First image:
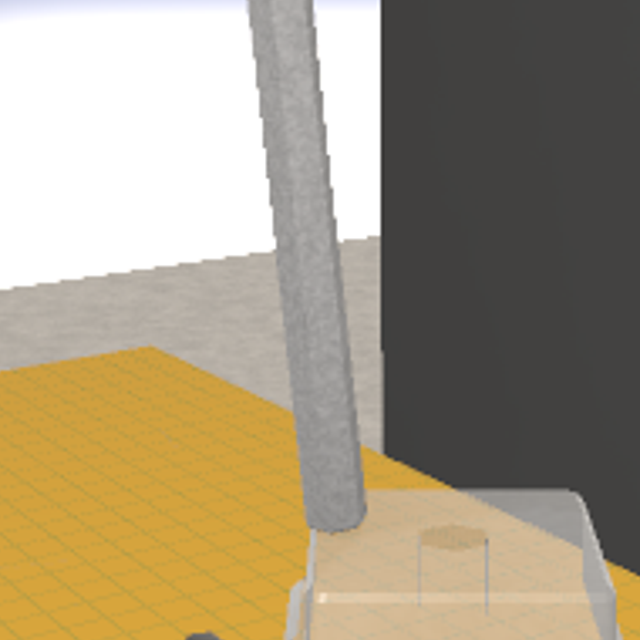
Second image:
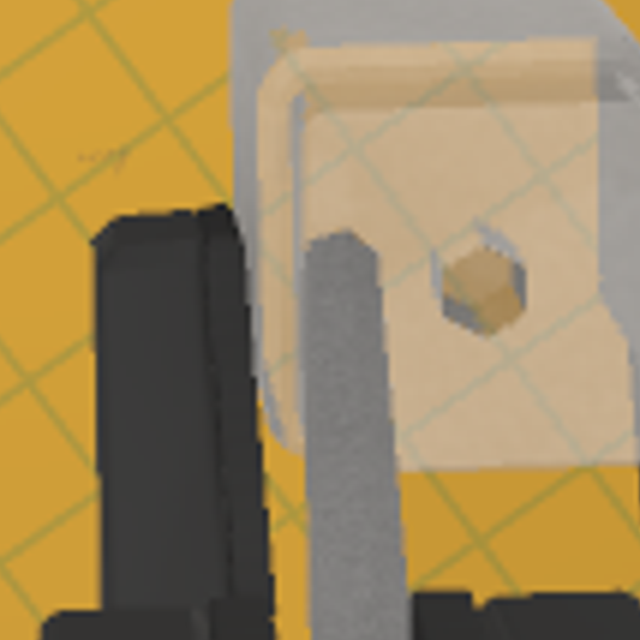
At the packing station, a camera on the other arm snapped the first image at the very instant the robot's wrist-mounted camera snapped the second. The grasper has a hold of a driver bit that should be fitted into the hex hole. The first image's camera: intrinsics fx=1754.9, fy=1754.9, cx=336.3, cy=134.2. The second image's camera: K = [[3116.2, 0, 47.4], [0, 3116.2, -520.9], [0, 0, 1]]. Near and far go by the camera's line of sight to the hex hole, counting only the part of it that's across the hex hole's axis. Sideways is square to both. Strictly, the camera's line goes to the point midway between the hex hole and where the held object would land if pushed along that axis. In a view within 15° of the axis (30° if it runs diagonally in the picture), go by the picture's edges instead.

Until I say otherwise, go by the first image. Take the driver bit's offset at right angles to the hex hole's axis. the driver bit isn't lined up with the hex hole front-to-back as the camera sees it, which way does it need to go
forward, toward the camera

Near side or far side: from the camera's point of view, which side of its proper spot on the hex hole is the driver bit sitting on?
Far side

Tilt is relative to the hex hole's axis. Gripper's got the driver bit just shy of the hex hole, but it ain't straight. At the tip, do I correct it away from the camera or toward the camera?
Toward

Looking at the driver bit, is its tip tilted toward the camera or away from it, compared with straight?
away

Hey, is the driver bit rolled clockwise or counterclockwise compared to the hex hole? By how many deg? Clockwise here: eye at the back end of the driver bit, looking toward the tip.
Clockwise, 11.5 deg

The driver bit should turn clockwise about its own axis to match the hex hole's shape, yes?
No

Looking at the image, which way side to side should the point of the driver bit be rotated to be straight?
Left

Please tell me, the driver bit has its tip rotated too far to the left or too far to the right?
Too far to the right.
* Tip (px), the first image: (337, 522)
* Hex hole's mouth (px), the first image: (453, 537)
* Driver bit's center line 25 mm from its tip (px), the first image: (290, 96)
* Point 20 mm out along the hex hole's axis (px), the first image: (453, 188)
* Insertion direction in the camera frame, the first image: [0.01, 0.99, 0.13]
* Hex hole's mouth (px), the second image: (485, 292)
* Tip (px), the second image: (339, 264)
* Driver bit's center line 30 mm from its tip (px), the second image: (357, 585)
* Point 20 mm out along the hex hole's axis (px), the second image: (566, 457)
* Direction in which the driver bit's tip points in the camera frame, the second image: [0.07, -0.13, 0.99]
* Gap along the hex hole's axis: 0.3 mm
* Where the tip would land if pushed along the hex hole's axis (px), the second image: (338, 262)
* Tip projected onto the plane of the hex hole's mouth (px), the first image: (337, 527)
